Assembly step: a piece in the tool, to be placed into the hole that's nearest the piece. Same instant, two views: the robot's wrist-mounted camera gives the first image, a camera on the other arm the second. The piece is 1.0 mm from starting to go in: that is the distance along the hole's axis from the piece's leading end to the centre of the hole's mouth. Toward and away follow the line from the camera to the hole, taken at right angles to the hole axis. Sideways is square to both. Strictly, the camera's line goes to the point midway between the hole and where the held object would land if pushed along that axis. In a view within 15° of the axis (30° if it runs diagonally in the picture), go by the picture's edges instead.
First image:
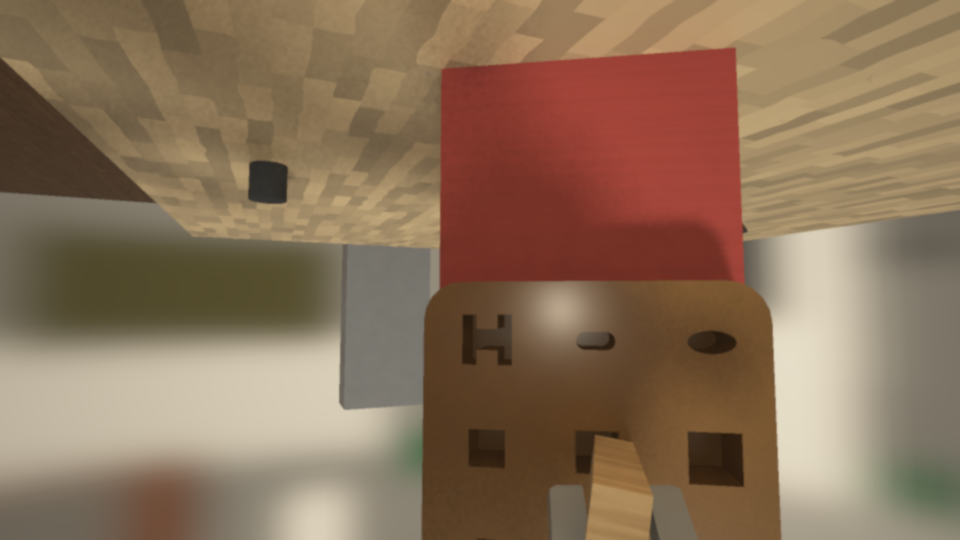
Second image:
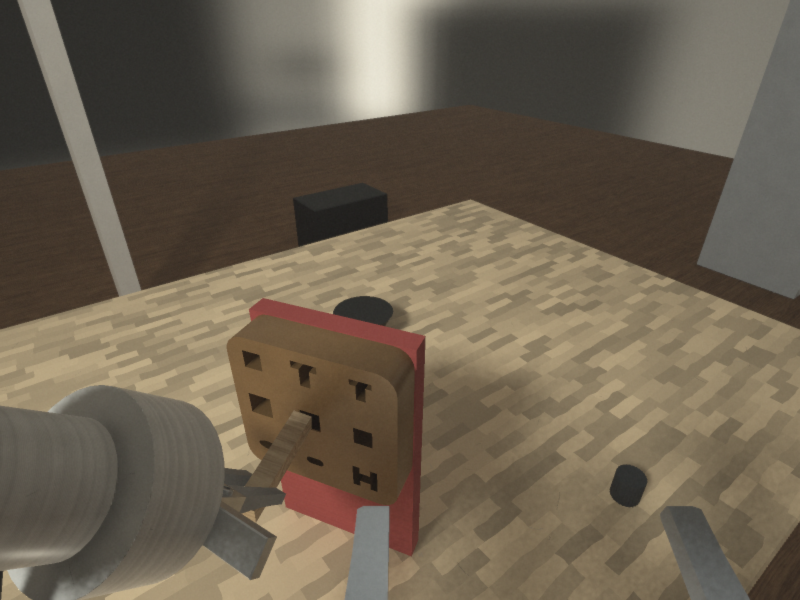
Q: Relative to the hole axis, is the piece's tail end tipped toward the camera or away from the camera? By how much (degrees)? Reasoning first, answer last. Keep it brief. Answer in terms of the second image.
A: If it were straight, the piece would be seen about 55° from end-on
It's seen about 57° from end-on
Its tail end leans 57 - 55 = 2° away from the camera, so its leading end points toward the camera
Final answer: 2° away

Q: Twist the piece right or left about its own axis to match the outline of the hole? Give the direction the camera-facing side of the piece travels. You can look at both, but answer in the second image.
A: left

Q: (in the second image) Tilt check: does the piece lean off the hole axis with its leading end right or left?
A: left

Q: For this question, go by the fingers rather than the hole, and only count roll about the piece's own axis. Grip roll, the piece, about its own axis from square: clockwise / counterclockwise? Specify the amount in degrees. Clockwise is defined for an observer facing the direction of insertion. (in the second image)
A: 9° clockwise

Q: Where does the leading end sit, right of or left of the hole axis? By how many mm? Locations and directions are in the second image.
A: 3.7 mm left

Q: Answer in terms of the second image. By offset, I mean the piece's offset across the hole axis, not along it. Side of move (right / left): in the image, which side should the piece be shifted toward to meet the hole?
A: Right
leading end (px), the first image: (611, 457)
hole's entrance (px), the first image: (597, 453)
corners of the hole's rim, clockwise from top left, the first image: (575, 431), (618, 433), (618, 476), (576, 473)
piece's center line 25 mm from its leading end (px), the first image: (613, 477)
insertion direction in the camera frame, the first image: [0.16, 0.08, 0.98]
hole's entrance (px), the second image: (309, 421)
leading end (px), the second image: (302, 419)
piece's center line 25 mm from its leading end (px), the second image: (280, 455)
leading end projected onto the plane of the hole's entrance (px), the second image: (303, 418)
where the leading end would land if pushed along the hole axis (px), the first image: (611, 456)
